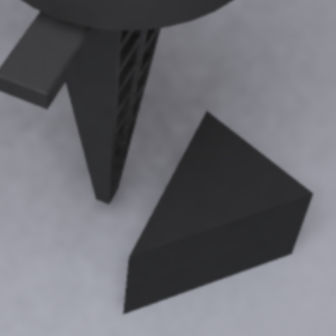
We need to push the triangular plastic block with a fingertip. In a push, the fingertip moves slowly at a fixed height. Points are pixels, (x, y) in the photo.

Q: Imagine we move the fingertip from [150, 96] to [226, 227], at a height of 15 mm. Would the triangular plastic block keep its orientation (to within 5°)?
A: No
